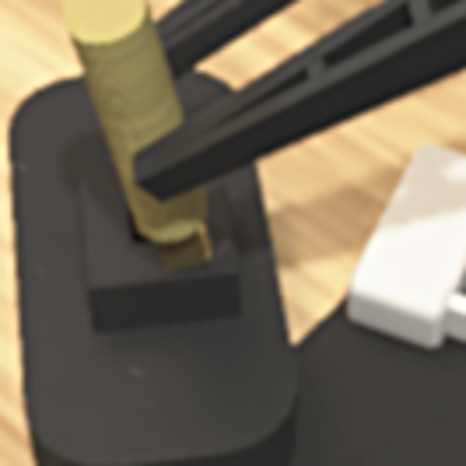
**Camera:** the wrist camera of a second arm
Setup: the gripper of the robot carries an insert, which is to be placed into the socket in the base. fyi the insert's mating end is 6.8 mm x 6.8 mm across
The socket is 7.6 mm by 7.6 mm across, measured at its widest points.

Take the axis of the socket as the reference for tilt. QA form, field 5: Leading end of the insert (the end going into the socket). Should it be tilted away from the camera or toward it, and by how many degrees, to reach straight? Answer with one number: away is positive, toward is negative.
-2°
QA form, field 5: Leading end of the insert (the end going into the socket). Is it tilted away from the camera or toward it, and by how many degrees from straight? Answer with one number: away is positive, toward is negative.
2°
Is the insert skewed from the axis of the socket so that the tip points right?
Yes
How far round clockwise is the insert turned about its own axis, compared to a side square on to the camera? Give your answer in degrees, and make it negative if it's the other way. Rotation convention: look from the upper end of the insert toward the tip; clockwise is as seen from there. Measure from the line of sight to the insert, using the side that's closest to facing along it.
+7
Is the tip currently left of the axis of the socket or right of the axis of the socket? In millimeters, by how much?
Right, 4 mm
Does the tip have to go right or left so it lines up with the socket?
Left
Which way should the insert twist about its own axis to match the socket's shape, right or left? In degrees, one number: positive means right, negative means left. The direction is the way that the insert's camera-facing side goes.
-1
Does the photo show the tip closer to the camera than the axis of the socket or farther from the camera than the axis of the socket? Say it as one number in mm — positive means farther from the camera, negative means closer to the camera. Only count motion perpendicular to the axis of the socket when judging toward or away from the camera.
-6
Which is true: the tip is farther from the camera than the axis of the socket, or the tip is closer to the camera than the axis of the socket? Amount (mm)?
Closer, 6 mm
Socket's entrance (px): (156, 220)
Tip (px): (185, 249)
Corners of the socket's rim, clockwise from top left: (127, 203), (179, 198), (185, 237), (132, 243)
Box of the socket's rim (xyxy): [127, 198, 185, 243]
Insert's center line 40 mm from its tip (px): (122, 59)
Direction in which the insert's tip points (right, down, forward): [0.15, 0.62, 0.77]
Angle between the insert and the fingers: 63°
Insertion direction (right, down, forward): [-0.02, 0.67, 0.75]
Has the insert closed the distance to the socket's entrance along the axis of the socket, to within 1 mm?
Yes
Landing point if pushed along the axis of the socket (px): (185, 252)
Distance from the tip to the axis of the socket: 7 mm
